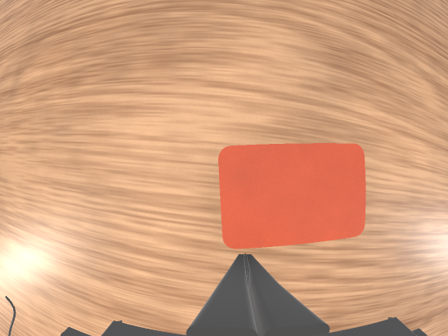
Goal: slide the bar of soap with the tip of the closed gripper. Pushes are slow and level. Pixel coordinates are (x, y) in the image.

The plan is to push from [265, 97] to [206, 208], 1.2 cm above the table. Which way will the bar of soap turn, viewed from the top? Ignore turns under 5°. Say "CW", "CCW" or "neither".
CCW
